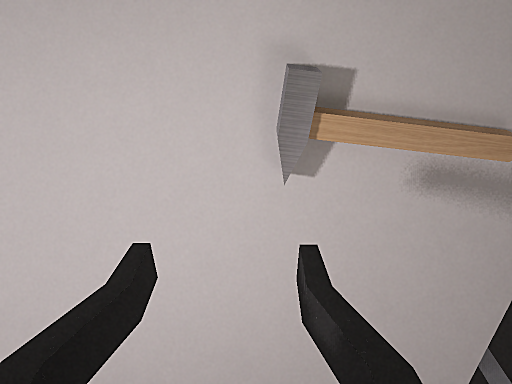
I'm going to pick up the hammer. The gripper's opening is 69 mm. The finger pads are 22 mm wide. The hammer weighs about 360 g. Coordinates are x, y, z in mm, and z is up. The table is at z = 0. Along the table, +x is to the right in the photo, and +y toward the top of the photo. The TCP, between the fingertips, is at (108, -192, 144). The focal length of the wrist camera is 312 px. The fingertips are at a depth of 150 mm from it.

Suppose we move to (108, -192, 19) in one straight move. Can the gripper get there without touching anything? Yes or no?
No

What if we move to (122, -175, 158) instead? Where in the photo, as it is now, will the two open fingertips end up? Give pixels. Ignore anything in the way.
(170, 253) and (337, 254)

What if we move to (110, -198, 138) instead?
(162, 262) and (299, 263)

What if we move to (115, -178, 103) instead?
(183, 191) and (304, 192)
